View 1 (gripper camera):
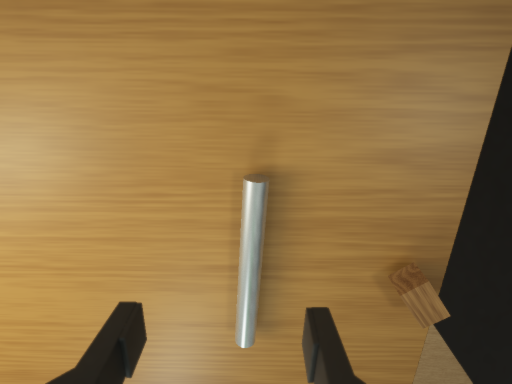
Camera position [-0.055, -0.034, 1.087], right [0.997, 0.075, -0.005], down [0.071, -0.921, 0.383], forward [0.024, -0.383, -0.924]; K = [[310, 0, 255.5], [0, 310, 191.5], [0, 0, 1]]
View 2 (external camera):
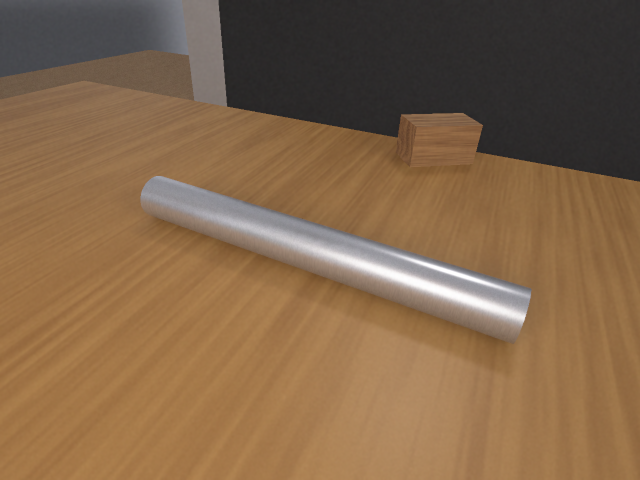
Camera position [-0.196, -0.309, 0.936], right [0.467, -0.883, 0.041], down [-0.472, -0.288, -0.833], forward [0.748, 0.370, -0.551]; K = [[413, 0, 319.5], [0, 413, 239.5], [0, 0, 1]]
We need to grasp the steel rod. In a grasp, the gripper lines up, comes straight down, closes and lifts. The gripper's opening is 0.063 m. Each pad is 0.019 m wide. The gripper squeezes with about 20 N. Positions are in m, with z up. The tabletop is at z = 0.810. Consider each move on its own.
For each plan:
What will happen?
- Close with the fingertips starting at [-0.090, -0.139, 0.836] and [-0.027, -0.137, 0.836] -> The fingers miss it, and close on air.
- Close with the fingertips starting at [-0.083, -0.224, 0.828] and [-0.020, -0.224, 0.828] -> It slips out of the fingers as they lift.
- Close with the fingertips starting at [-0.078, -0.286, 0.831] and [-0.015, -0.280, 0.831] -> It slips out of the fingers as they lift.
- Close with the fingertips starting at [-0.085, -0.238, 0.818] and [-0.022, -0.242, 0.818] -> It's held firmly, and lifts cleanly.
